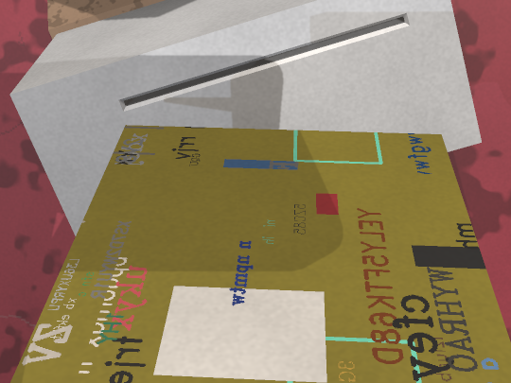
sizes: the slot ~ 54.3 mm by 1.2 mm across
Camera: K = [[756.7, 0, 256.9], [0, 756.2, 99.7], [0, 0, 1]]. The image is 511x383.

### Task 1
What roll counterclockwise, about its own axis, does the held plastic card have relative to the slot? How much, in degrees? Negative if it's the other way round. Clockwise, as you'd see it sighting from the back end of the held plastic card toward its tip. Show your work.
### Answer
Across its tip, its midline runs from (133, 127) to (432, 135)
Matched to the slot, that would run from (143, 165) to (430, 95)
So it's rolled about 17° clockwise
Answer: -17
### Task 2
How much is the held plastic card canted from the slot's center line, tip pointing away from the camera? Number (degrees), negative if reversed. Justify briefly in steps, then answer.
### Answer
Tip at (281, 131)
50 mm back along its center line: (269, 345)
If it were straight, that would be at (307, 314)
The difference has a component of 28.6 px away from the camera
At about 7.36 px/mm, that's 28.6 / 7.36 = 3.9 mm
Its back end leans asin(3.9 / 50) = 4° that way, so its tip points toward the camera
Answer: -4
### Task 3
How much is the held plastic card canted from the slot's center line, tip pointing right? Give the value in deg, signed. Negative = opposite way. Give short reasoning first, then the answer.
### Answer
Tip at (281, 131)
50 mm back along its center line: (269, 345)
If it were straight, that would be at (307, 314)
The difference has a component of 41.2 px left
At about 9.0 px/mm, that's 41.2 / 9.0 = 4.6 mm
Its back end leans asin(4.6 / 50) = 5° that way, so its tip points right
Answer: 5
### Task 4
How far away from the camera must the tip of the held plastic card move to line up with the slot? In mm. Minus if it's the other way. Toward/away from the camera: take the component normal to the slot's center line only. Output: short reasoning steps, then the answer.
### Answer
Tip at (281, 131), slot at (262, 63)
Gap along the axis ≈ 14.1 mm
Pushed straight in, it lands at (277, 101)
Its miss has a component of 39.5 px away from the camera
Scale that way ≈ 5.02 px/mm
Offset = 39.5 / 5.02 = 7.9 mm
Answer: -7.9
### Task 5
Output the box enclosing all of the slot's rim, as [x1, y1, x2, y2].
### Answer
[128, 18, 399, 106]
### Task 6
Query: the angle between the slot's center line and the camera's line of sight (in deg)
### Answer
19°
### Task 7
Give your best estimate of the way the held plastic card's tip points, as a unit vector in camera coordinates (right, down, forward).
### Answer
[0.06, -0.45, 0.89]
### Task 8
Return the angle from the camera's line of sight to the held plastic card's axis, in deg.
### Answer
29°
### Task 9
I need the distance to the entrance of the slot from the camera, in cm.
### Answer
14.0 cm
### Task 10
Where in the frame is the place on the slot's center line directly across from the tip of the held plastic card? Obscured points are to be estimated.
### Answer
(264, 90)
